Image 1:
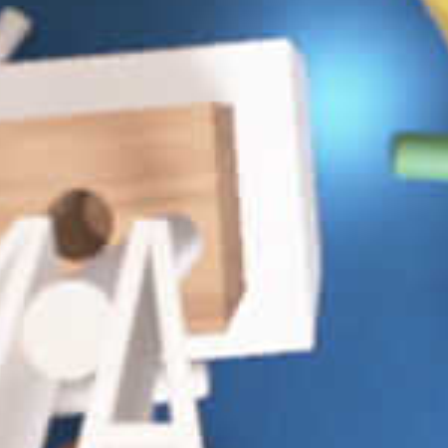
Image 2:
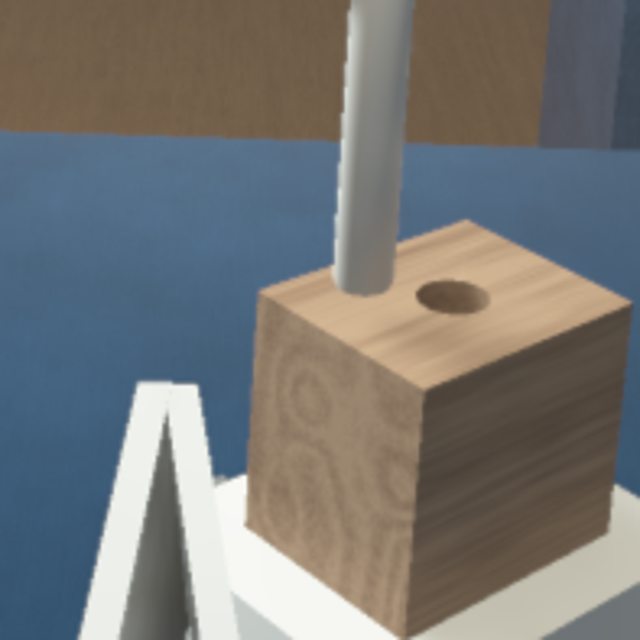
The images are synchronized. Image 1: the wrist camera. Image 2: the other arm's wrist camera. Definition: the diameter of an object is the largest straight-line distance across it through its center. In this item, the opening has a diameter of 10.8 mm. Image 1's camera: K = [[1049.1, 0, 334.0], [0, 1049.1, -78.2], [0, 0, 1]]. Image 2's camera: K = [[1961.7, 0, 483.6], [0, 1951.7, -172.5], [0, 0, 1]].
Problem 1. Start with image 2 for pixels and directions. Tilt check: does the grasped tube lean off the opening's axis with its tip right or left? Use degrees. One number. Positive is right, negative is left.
+0.2

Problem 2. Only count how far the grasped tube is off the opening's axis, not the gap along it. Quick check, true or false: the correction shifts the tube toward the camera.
False

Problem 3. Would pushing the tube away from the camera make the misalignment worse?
No

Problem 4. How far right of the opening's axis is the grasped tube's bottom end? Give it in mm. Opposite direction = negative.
-13

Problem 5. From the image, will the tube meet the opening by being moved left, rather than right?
No
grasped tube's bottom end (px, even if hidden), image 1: (173, 240)
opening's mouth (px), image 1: (78, 225)
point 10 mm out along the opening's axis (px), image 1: (60, 233)
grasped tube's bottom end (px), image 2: (363, 284)
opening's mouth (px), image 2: (453, 297)
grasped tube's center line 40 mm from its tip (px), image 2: (381, 8)
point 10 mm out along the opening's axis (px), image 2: (458, 232)
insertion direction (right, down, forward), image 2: [-0.08, 0.97, 0.22]
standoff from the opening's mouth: 5 mm
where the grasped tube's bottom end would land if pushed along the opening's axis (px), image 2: (360, 318)
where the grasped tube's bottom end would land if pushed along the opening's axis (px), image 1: (178, 236)
